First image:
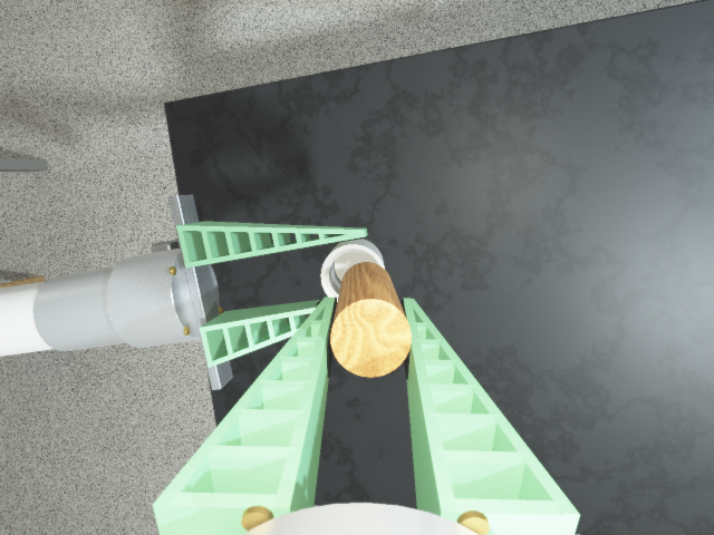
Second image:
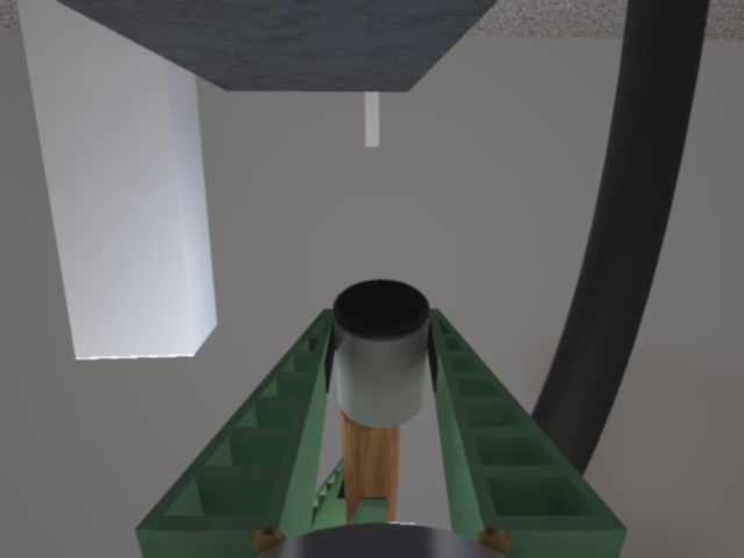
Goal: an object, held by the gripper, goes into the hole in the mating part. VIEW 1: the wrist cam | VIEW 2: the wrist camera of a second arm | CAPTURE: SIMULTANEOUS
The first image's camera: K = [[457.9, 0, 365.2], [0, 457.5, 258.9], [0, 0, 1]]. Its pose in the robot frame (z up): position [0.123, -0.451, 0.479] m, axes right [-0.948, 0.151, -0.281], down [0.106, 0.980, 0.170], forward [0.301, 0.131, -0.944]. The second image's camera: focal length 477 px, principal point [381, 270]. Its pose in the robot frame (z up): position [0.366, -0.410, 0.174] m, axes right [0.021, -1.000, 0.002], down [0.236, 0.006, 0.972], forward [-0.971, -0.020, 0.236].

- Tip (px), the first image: [366, 287]
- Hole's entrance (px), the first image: [353, 276]
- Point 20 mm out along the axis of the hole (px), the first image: [351, 284]
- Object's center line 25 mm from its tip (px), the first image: [367, 298]
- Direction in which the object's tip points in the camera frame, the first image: [-0.02, -0.13, 0.99]
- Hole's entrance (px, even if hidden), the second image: [380, 394]
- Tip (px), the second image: [370, 406]
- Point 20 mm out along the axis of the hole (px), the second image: [380, 431]
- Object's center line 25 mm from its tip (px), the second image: [370, 447]
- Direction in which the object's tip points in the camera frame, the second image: [0.01, -0.86, -0.52]
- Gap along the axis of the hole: 1.23 cm
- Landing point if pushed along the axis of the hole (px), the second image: [370, 383]
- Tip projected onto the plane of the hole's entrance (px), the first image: [366, 282]
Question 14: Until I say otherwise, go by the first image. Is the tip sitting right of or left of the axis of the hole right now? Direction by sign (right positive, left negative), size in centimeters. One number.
0.68
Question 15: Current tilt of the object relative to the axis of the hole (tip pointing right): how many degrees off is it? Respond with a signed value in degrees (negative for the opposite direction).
-2
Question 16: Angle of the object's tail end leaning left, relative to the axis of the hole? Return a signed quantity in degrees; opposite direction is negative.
-2
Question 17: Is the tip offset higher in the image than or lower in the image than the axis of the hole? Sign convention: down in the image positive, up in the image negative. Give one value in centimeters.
0.30
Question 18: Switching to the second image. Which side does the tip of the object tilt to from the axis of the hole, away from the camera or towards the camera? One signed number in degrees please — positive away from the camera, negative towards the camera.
-2
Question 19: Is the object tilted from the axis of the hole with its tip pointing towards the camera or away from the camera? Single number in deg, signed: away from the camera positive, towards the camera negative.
-2
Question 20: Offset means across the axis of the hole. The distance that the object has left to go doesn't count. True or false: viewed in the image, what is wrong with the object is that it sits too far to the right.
False
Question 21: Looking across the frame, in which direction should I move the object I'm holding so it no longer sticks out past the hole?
To the right.
